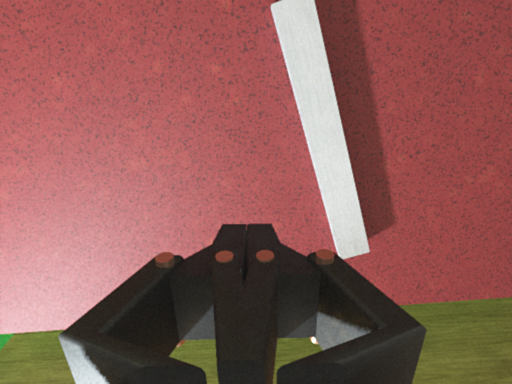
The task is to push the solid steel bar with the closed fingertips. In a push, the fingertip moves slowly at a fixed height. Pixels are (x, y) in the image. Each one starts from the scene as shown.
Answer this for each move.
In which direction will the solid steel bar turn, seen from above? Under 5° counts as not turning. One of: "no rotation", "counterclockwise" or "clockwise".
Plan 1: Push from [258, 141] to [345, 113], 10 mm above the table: clockwise
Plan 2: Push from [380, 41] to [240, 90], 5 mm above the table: counterclockwise
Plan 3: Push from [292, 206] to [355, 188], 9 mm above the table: counterclockwise
